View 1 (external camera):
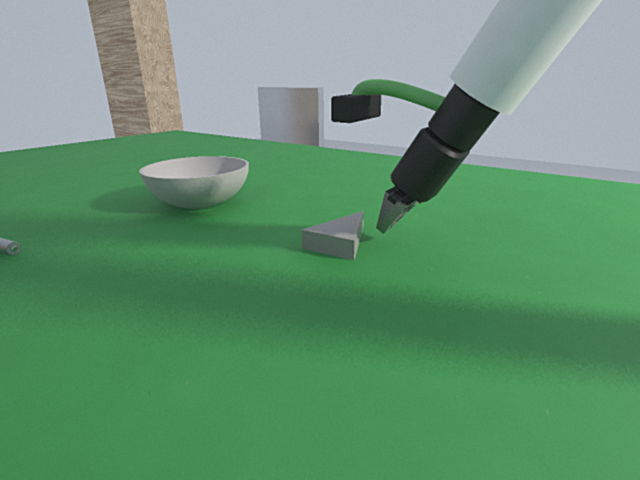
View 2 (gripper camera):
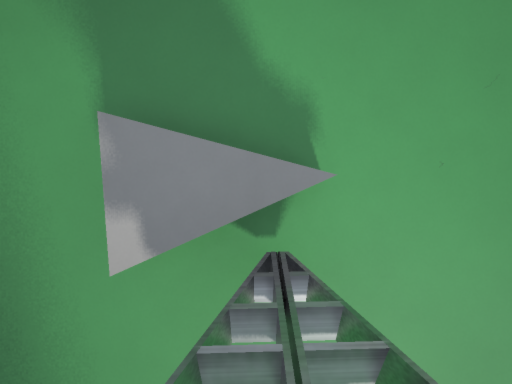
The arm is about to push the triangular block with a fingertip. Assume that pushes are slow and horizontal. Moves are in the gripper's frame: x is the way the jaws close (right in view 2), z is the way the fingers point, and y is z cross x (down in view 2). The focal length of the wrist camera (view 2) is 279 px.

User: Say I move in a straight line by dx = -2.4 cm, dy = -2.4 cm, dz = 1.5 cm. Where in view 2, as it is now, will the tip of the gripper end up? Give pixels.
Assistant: (216, 190)

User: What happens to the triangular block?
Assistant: It slides, and turns counterclockwise by about 15° (seen from above).
